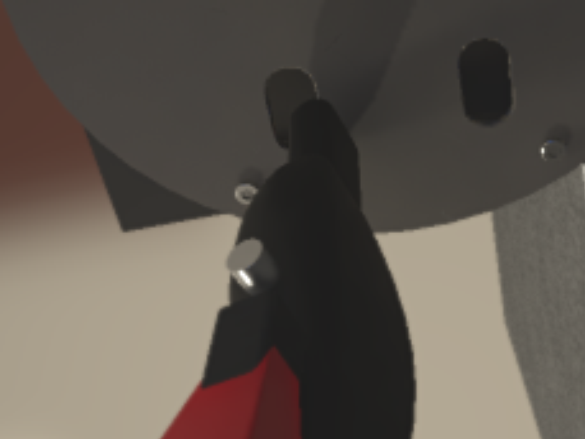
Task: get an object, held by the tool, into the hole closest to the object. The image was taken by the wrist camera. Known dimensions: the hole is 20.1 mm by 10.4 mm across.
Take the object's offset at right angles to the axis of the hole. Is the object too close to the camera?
No.

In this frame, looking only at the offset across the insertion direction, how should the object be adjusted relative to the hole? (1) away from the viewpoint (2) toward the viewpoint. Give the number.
2

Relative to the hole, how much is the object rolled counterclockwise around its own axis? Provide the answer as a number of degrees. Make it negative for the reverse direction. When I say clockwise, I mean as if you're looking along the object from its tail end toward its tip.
16

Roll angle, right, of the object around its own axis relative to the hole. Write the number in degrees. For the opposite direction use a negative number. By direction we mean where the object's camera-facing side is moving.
-16

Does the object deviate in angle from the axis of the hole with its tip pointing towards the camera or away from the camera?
Towards

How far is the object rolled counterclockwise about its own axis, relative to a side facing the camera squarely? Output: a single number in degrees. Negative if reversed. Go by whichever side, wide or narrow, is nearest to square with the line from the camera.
26

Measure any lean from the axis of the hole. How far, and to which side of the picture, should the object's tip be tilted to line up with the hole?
4° to the right

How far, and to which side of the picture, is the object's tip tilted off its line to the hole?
4° to the left

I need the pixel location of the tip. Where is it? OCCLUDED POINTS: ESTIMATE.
[324, 124]

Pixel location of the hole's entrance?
[294, 111]

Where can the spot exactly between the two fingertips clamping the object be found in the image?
[335, 430]

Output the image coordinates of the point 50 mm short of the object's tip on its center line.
[327, 297]

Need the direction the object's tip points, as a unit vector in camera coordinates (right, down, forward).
[-0.07, -0.82, 0.57]

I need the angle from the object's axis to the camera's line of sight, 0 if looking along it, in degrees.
36°
